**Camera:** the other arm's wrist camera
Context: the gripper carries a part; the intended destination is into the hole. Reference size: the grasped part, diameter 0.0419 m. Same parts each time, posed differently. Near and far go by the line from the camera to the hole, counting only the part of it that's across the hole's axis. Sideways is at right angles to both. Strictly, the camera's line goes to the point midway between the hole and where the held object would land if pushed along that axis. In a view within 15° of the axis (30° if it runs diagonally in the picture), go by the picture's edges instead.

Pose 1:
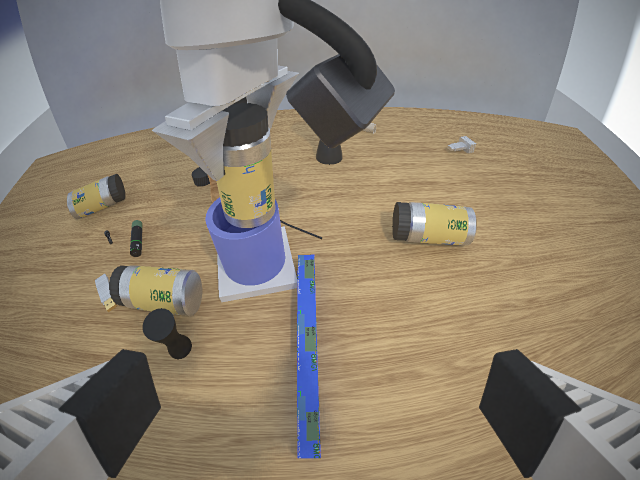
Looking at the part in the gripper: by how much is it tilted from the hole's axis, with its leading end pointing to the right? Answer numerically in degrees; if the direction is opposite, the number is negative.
-2.6
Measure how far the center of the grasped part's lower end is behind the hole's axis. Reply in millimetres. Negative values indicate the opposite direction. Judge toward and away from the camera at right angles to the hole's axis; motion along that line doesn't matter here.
-6.4
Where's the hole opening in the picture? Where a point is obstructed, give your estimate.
[241, 211]
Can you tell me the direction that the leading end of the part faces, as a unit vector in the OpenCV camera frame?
[-0.04, 0.66, 0.75]
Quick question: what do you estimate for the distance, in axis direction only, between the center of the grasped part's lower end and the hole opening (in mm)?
3.6 mm

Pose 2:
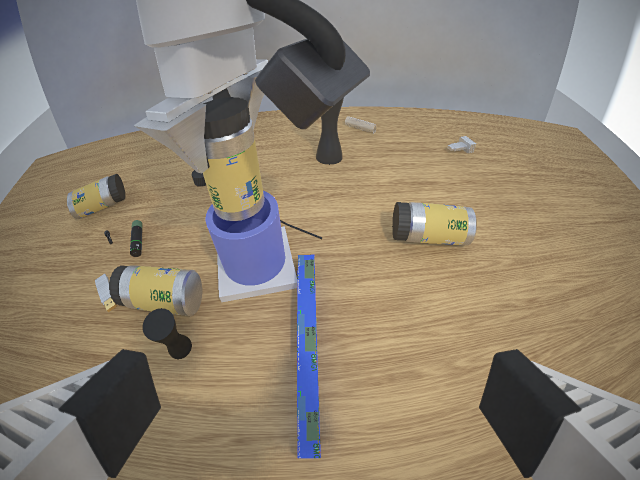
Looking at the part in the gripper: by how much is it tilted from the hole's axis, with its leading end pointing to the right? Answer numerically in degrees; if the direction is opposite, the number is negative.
0.0
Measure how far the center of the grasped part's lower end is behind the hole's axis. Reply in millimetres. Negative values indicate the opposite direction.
0.0
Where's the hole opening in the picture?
[241, 211]
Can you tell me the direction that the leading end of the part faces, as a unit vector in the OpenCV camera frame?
[0.01, 0.67, 0.74]
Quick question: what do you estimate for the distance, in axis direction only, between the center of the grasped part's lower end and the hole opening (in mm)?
7.3 mm

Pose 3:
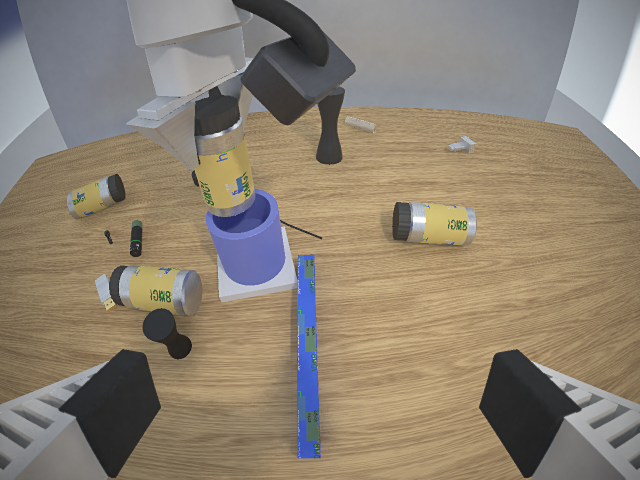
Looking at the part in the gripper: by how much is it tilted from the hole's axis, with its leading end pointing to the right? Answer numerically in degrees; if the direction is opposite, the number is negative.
-0.2
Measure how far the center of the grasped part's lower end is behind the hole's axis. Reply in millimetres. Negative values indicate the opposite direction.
6.6
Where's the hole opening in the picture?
[241, 211]
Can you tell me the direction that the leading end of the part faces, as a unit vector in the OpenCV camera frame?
[0.01, 0.67, 0.74]
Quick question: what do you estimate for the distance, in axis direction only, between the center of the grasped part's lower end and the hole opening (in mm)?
8.1 mm

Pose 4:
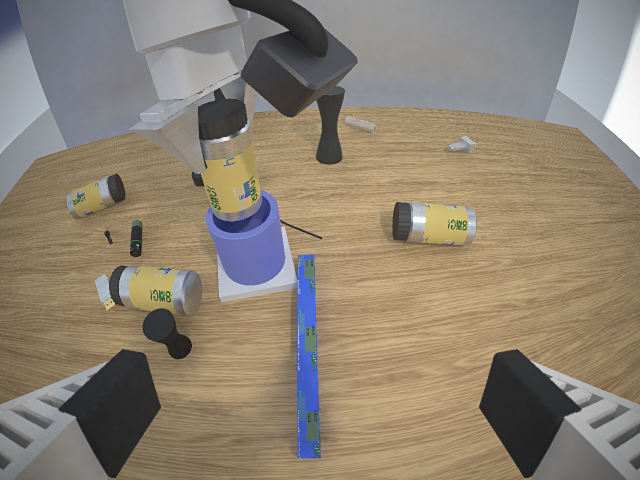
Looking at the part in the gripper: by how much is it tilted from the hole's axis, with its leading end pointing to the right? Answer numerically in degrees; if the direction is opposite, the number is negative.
0.0
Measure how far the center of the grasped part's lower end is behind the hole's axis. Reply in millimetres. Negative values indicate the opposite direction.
1.8
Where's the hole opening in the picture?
[241, 211]
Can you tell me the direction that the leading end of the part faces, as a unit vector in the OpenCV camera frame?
[0.01, 0.67, 0.74]
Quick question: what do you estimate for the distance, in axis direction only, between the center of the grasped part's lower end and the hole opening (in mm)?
6.0 mm

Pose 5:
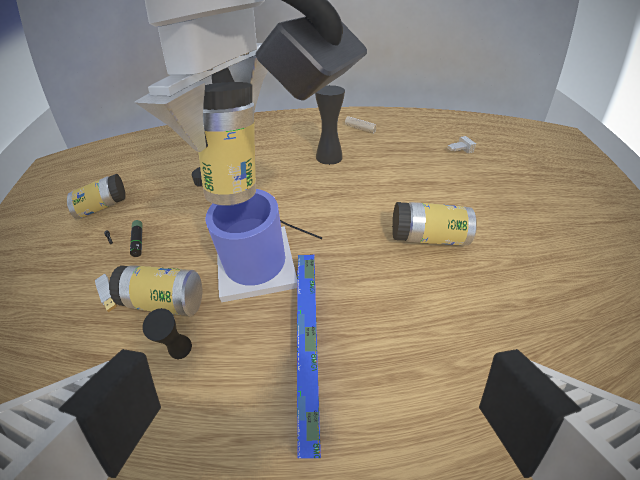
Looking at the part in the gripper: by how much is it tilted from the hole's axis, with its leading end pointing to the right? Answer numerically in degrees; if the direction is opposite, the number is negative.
-8.0
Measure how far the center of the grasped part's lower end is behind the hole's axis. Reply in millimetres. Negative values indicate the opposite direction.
2.5
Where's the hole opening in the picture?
[241, 211]
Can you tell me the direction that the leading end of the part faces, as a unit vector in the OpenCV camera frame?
[-0.07, 0.79, 0.61]
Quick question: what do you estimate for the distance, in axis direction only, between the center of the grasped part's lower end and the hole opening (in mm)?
19.0 mm

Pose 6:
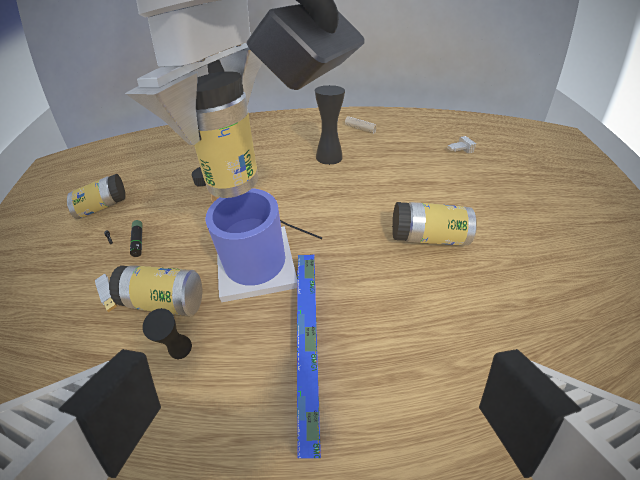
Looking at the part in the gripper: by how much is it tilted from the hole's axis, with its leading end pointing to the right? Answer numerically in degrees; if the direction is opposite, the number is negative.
0.0
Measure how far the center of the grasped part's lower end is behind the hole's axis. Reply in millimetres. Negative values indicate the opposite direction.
6.8
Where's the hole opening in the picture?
[241, 211]
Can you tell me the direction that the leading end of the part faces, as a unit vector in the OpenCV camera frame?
[0.01, 0.67, 0.74]
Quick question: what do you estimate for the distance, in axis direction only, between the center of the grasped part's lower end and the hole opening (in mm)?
25.5 mm

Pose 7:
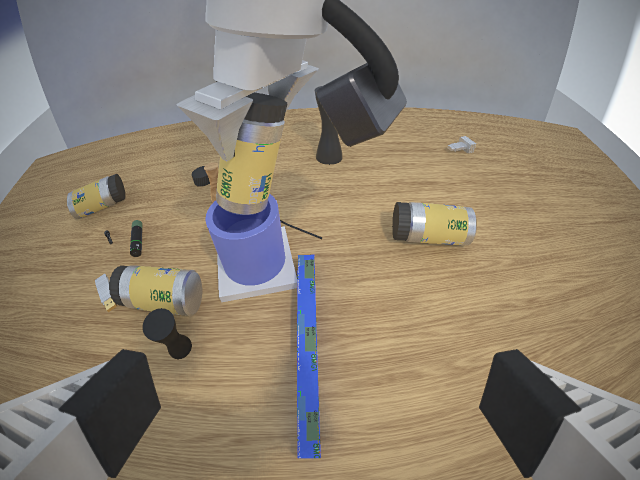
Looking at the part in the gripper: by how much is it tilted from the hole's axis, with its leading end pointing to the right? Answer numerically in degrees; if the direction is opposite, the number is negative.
-18.6
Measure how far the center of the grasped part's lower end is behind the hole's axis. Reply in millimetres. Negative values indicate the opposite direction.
-1.2
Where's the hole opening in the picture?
[241, 211]
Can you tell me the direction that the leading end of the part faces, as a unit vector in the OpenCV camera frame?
[-0.26, 0.79, 0.56]
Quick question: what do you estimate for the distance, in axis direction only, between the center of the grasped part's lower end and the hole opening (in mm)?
10.5 mm
